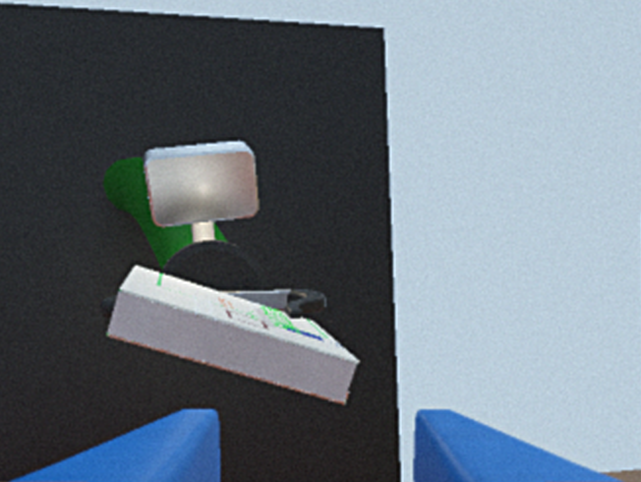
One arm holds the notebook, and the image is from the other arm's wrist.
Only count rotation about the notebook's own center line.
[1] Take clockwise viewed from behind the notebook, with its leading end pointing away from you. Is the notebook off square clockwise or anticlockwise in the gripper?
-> anticlockwise
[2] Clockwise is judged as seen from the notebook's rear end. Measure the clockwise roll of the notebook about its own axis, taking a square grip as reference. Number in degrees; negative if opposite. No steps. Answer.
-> -19
